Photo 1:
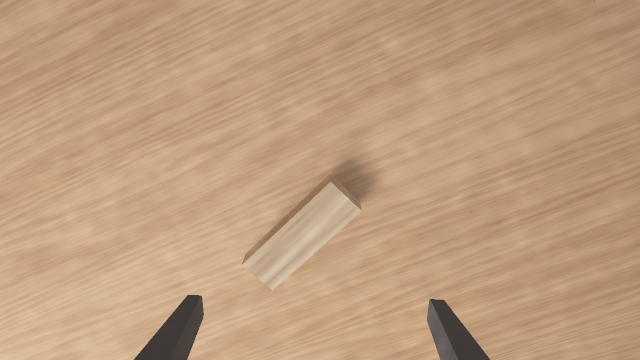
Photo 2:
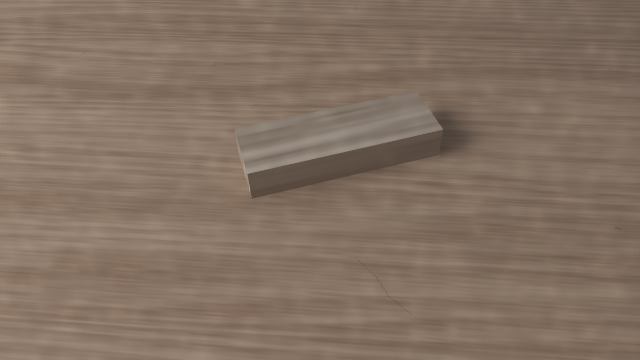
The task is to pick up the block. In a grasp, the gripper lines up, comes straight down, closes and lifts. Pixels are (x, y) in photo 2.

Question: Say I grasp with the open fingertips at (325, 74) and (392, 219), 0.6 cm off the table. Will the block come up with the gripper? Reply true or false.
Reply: true
